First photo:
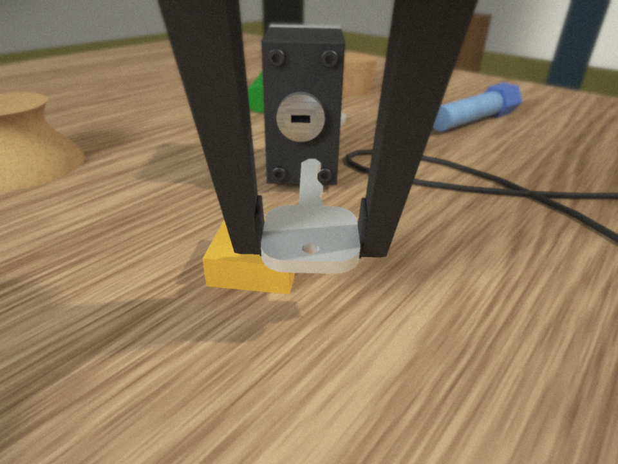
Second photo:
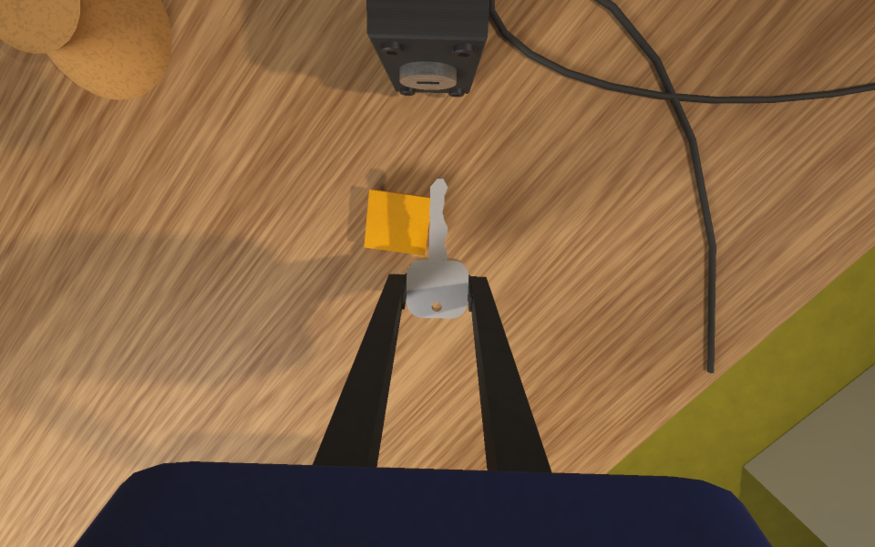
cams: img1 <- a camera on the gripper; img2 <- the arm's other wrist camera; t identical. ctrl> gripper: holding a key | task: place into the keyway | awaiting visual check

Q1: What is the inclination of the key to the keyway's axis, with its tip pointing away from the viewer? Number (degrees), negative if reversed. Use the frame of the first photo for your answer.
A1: -2.4
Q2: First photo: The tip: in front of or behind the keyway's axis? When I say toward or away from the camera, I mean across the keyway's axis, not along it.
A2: Behind
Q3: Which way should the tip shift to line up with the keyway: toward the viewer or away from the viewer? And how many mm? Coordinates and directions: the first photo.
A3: Toward, 4.2 mm
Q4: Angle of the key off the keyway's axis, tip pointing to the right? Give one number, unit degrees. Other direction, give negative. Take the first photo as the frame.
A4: -0.2
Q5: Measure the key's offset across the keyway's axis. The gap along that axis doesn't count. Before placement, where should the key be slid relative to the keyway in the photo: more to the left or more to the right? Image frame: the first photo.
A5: It should be slid more to the left.
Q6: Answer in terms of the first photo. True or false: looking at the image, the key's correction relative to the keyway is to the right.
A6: False
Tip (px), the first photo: [312, 162]
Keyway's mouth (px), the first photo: [300, 118]
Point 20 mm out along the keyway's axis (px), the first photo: [298, 137]
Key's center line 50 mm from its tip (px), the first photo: [310, 257]
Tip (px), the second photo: [440, 178]
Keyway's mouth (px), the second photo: [428, 82]
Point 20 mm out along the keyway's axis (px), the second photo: [426, 147]
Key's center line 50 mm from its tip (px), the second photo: [436, 308]
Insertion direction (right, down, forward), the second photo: [0.03, -0.97, -0.24]
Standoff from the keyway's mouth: 30.1 mm
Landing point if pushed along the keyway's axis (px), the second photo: [442, 86]
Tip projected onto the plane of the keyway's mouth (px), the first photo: [313, 130]
